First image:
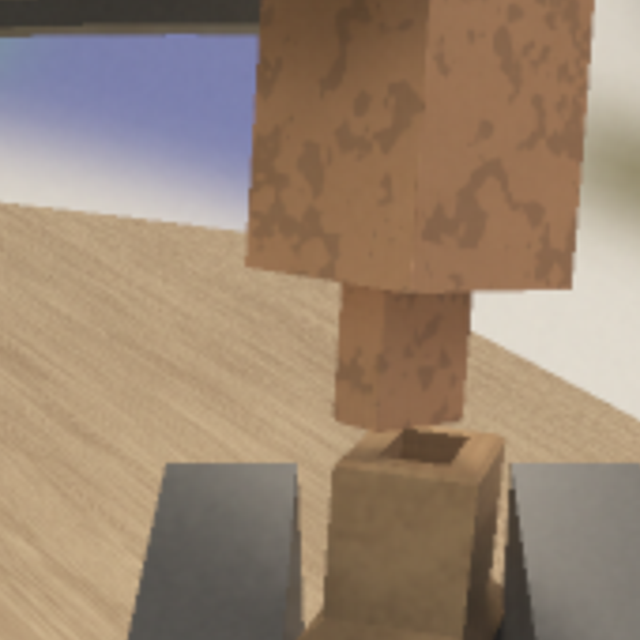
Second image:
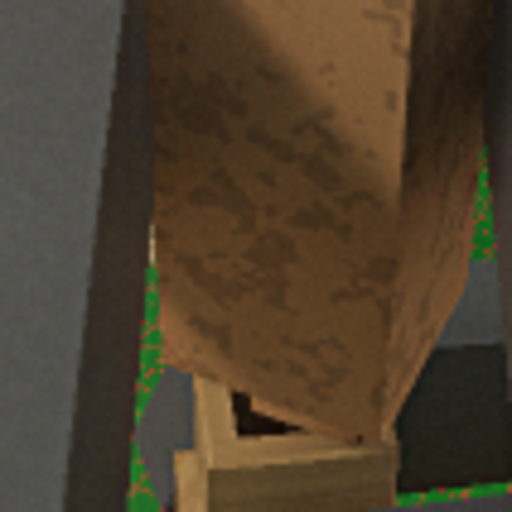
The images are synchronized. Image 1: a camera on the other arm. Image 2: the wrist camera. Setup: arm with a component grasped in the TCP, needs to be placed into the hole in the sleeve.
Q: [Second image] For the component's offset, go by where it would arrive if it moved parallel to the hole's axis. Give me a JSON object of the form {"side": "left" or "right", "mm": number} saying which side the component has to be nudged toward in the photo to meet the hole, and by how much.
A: {"side": "left", "mm": 1}

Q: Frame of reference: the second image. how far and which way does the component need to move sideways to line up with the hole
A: 1 mm left

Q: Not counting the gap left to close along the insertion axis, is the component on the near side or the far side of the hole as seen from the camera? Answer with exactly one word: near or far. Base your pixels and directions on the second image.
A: near

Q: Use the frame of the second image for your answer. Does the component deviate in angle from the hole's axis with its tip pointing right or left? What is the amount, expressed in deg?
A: 1° right

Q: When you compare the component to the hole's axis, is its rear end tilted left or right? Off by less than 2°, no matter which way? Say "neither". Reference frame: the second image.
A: neither

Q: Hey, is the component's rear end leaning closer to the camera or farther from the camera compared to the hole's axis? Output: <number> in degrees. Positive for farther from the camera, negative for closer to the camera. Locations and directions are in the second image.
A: -1

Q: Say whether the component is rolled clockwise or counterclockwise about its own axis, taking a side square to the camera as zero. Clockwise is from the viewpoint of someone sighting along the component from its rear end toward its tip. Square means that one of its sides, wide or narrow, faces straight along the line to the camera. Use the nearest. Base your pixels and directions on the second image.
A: Clockwise

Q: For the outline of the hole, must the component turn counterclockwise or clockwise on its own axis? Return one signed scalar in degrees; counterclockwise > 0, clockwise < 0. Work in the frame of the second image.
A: +33

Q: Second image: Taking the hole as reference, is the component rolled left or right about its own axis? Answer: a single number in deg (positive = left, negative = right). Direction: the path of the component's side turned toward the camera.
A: +33
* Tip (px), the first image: (398, 422)
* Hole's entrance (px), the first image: (425, 446)
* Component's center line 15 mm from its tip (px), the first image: (414, 196)
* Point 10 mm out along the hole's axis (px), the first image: (438, 299)
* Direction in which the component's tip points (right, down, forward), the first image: [-0.07, 0.96, 0.27]
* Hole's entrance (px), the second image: (295, 407)
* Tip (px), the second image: (315, 409)
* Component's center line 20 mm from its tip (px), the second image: (321, 218)
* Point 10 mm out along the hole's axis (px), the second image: (300, 316)
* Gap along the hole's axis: 2 mm
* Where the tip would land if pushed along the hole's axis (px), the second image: (314, 424)
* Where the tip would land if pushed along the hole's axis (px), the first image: (396, 446)
